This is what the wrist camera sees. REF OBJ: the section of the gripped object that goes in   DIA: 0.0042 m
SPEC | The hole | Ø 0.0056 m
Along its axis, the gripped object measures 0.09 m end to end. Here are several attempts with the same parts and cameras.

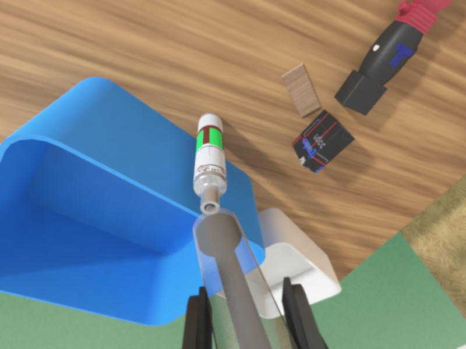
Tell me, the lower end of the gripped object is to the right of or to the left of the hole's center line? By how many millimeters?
0.2 mm left
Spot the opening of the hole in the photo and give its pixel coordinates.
[210, 207]
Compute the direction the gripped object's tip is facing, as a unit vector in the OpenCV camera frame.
[-0.27, -0.45, 0.85]

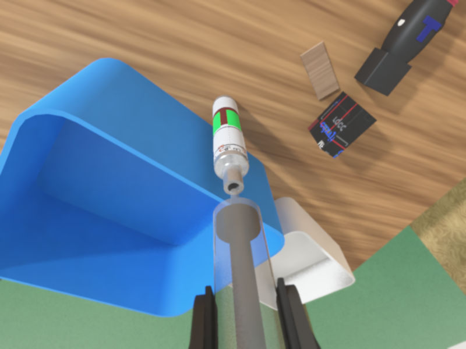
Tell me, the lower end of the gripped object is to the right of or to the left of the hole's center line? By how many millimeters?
0.0 mm
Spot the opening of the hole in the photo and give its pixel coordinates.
[233, 187]
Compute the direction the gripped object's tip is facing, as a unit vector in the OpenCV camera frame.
[-0.07, -0.63, 0.78]

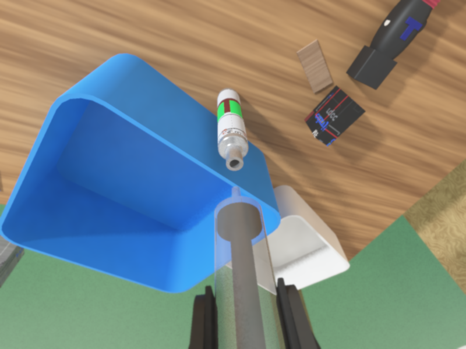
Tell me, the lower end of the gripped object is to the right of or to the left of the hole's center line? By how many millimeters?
0.6 mm left
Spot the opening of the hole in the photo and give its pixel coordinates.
[234, 163]
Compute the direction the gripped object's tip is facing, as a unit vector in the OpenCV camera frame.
[-0.06, -0.65, 0.76]

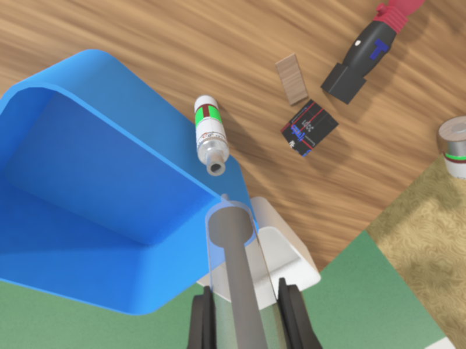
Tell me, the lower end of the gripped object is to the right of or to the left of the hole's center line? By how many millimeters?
1.7 mm right
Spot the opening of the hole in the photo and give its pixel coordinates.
[216, 168]
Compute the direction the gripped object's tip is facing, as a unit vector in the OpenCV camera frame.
[-0.15, -0.57, 0.81]

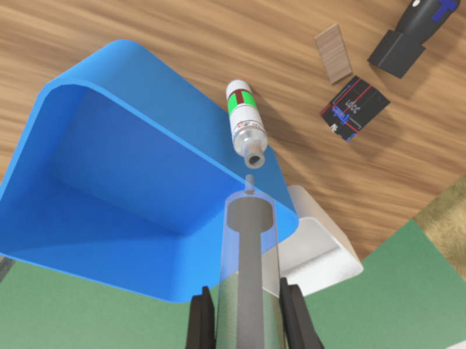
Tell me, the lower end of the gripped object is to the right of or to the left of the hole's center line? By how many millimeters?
3.7 mm left
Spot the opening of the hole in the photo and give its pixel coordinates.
[254, 160]
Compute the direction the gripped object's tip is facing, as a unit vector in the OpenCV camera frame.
[0.04, -0.77, 0.64]

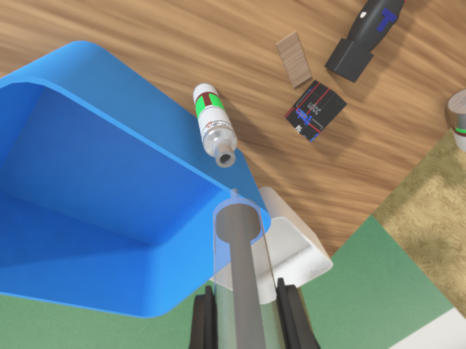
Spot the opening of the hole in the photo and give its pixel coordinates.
[225, 159]
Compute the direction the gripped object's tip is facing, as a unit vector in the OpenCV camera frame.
[-0.07, -0.63, 0.78]

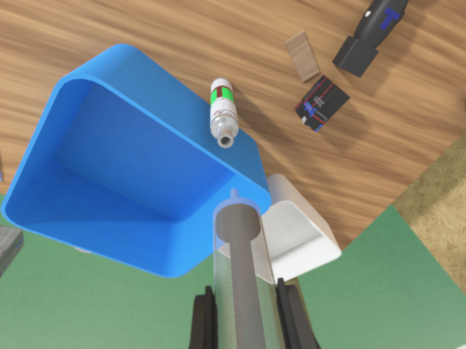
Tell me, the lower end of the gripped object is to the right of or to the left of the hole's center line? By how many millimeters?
2.1 mm right
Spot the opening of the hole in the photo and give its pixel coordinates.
[225, 141]
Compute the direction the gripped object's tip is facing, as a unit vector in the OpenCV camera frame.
[-0.07, -0.63, 0.78]

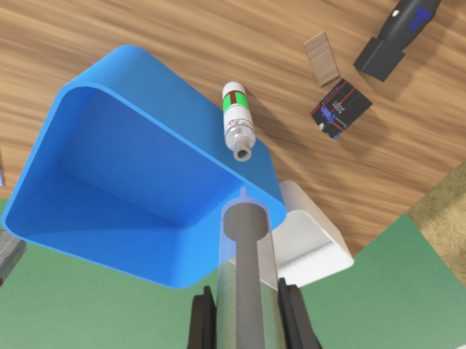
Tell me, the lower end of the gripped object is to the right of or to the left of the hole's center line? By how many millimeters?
1.5 mm left
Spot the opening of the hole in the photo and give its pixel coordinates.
[242, 154]
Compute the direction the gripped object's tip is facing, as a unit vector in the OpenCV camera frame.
[0.01, -0.64, 0.77]
